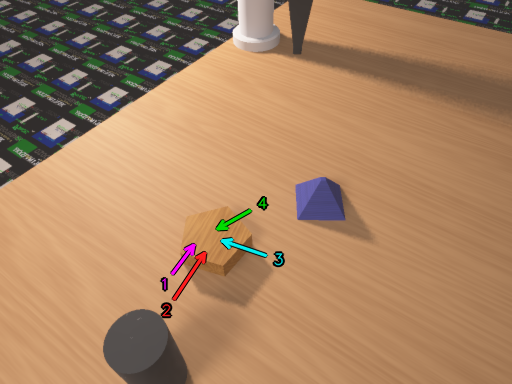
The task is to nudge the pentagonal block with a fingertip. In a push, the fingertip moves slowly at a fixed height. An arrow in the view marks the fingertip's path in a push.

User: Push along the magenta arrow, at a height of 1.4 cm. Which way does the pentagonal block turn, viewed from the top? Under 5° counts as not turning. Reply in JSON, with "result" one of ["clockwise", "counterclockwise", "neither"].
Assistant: {"result": "clockwise"}

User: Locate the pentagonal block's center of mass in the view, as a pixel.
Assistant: [215, 239]
